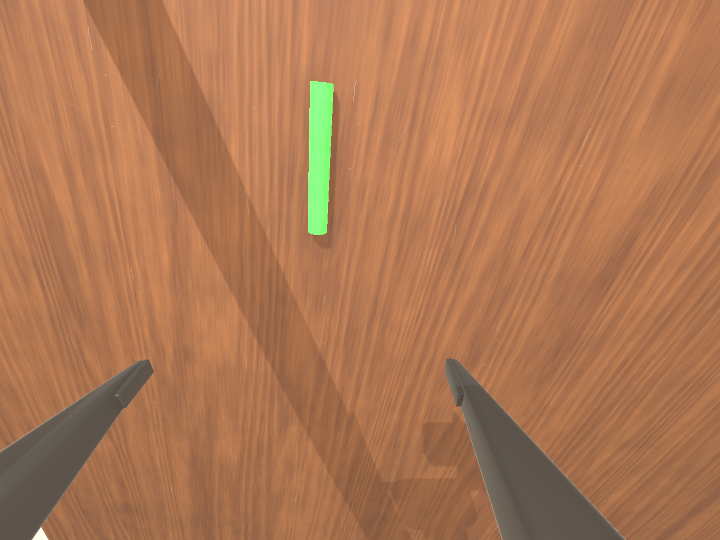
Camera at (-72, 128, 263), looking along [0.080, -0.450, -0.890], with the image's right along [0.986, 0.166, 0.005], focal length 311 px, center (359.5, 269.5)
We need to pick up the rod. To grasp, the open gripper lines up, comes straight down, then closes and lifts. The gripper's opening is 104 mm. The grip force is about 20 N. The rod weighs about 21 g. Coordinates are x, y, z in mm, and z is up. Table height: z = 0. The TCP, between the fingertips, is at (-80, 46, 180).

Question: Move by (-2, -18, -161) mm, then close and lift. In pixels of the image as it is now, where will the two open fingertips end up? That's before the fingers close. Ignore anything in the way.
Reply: (265, 241) and (388, 241)

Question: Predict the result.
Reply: The fingers miss it, and close on air.
